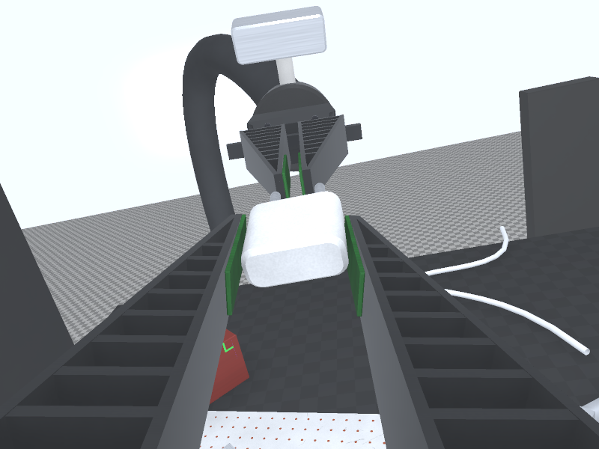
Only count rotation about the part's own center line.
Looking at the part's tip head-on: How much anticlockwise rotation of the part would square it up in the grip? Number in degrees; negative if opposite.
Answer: 13.8
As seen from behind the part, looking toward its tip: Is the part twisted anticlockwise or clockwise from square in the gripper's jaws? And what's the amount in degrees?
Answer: anticlockwise, 13.8°
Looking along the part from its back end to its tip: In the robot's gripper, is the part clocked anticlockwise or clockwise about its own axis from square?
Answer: anticlockwise
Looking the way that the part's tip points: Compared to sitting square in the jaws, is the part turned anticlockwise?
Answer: yes
